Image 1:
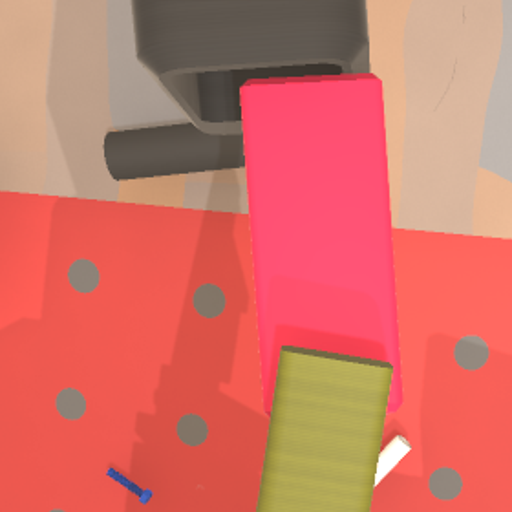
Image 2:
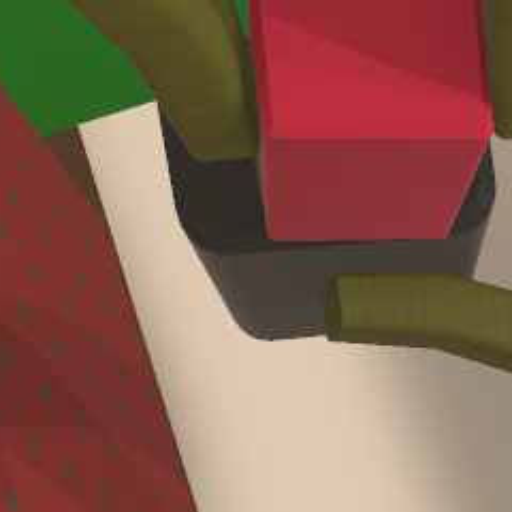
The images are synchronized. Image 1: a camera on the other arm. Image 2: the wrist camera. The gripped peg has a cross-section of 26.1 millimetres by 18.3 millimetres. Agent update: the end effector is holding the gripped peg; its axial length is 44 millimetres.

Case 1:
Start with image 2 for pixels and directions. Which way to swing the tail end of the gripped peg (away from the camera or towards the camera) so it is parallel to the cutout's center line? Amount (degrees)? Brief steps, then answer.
Tip at (353, 176)
30 mm back along its center line: (366, 95)
If it were straight, that would be at (347, 97)
The difference has a component of 2.7 px away from the camera
At about 8.79 px/mm, that's 2.7 / 8.79 = 0.3 mm
Its tail end leans asin(0.3 / 30) = 1° that way, so its tip points towards the camera
So: Towards, 1°

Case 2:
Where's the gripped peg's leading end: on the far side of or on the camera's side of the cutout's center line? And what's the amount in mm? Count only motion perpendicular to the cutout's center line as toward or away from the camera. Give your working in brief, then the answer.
Image 2: tip at (353, 176), cutout at (355, 132)
Image 1: tip at (311, 104), cutout at (265, 95)
Let g be the gap along the axis, d the offset away from image 2's camera, and s the offset to the right in image 2
s ≈ -0.7 mm
In image 2 it looks -5.6 mm out along the axis: 0.31 g + 0.95 d + 0.01 s = -5.6
In image 1 it looks 1.4 mm out along the axis: 0.98 g - 0.22 s = 1.4
Solving: g = 1.3 mm, d = -6.3 mm
So: Camera's side, 6.3 mm

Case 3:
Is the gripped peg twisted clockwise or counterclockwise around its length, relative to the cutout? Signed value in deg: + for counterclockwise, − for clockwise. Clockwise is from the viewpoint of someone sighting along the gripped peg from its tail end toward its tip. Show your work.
Across its tip, its midline runs from (269, 176) to (434, 175)
Matched to the cutout, that would run from (269, 180) to (434, 171)
So it's rolled about 3° clockwise
So: -3
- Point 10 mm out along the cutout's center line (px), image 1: (271, 170)
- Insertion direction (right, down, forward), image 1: [-0.07, -0.99, -0.14]
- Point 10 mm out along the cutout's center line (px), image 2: (353, 107)
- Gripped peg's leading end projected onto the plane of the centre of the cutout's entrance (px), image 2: (353, 178)
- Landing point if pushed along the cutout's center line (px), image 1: (311, 94)
